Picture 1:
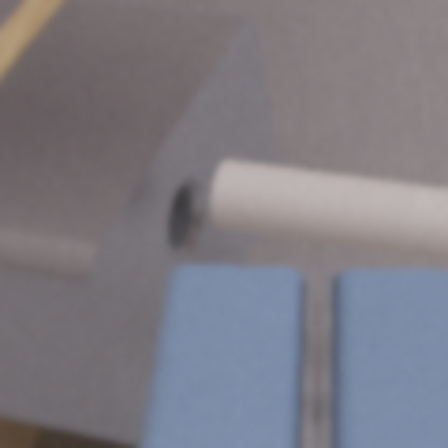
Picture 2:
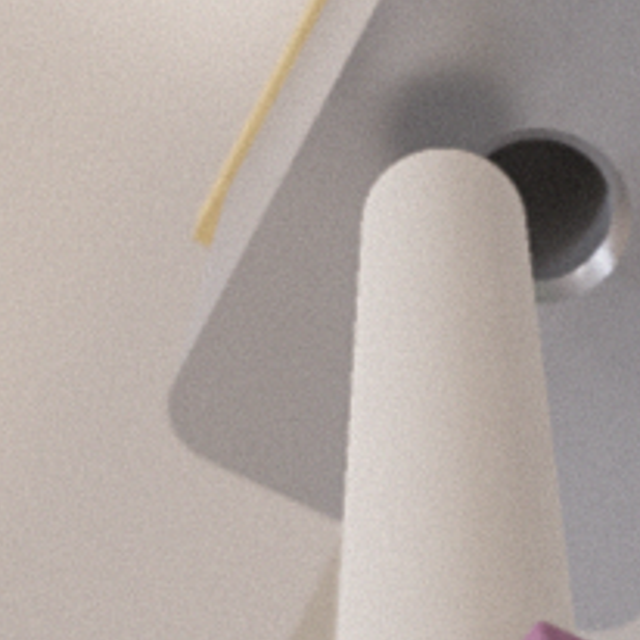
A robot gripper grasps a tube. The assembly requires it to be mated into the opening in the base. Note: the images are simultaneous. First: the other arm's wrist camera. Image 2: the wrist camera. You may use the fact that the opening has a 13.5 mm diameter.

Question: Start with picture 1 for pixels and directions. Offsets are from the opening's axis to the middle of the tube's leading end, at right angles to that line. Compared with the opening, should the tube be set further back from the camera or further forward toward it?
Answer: Further back

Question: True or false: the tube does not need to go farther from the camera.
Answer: False

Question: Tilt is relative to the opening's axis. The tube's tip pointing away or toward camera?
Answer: toward

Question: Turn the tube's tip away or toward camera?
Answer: away
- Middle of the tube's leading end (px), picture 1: (223, 194)
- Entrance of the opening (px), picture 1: (185, 218)
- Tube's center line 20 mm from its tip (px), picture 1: (322, 207)
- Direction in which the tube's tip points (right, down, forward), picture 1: [-0.95, -0.14, 0.27]
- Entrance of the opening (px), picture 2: (536, 219)
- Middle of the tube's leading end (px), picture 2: (443, 227)
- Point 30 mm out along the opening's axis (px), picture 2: (544, 399)
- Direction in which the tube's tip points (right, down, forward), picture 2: [-0.03, -0.56, 0.83]
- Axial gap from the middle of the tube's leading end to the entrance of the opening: 9.6 mm
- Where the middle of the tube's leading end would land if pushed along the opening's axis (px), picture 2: (446, 177)
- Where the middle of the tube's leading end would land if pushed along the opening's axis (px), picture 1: (178, 187)
